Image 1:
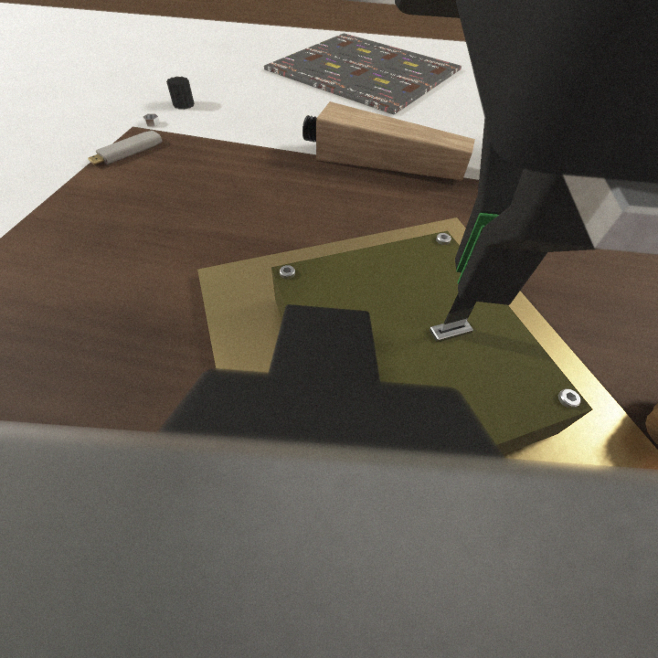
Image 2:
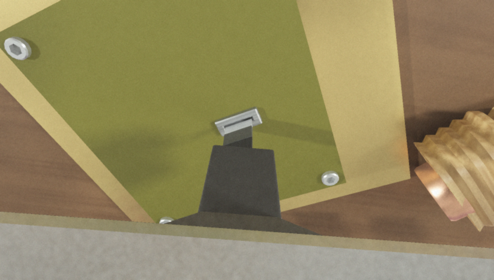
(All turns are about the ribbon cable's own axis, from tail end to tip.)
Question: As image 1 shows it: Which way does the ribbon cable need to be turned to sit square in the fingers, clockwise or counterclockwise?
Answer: Clockwise
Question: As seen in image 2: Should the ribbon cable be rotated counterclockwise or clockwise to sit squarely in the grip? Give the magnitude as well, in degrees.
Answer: Clockwise, 27°
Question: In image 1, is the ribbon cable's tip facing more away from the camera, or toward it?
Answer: Away
